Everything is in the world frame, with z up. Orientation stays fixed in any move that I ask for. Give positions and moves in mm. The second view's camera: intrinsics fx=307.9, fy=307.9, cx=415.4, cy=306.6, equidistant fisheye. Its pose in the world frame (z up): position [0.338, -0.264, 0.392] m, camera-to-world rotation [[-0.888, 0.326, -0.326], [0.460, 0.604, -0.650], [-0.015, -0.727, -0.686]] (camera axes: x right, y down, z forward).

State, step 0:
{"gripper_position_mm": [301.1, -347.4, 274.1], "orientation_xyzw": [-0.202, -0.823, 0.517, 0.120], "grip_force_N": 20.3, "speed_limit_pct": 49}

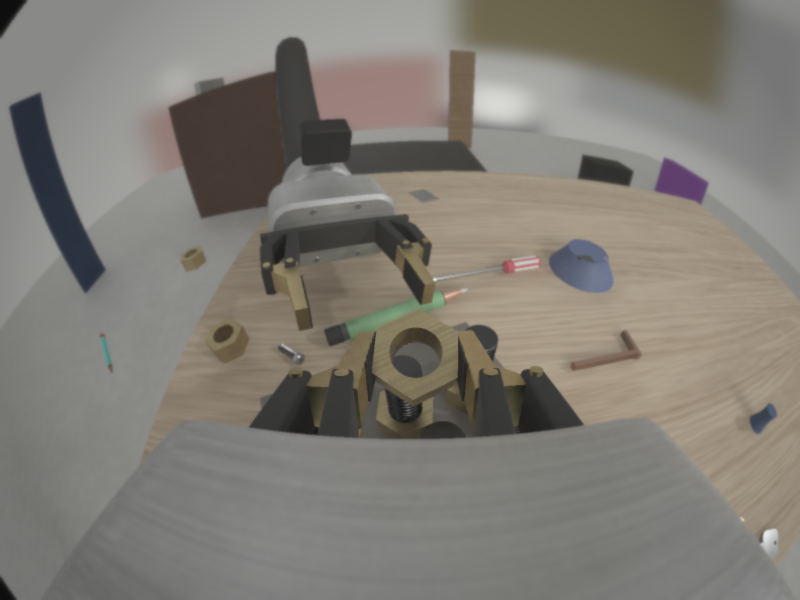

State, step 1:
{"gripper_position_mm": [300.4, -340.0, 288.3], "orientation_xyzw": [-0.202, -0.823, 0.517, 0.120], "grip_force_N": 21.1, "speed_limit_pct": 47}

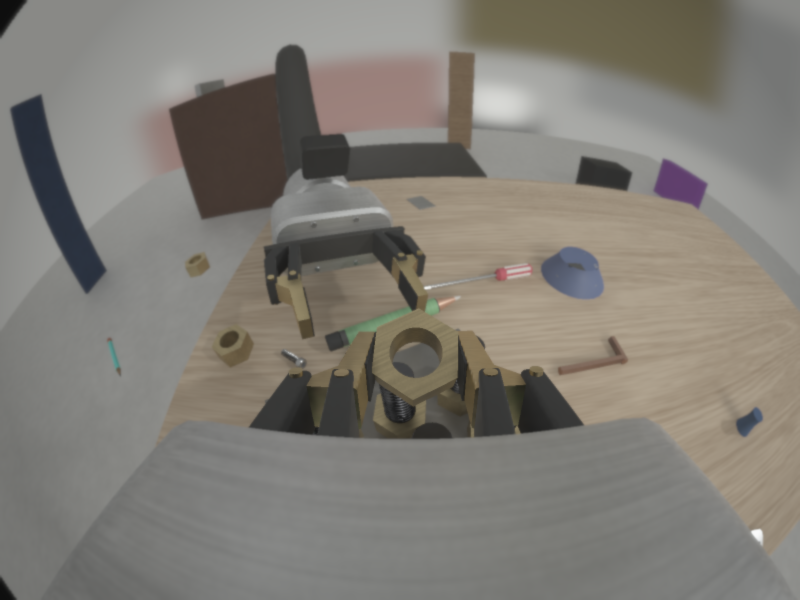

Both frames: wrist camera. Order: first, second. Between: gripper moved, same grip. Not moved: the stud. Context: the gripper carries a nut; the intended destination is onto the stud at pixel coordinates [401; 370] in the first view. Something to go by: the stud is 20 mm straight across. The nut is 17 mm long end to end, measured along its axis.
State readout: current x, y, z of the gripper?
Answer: [300.4, -340.0, 288.3]
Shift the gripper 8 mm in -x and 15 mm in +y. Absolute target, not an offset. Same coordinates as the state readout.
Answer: [292.4, -325.0, 288.3]
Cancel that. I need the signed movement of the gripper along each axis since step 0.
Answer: [-0.7, 7.4, 14.2]
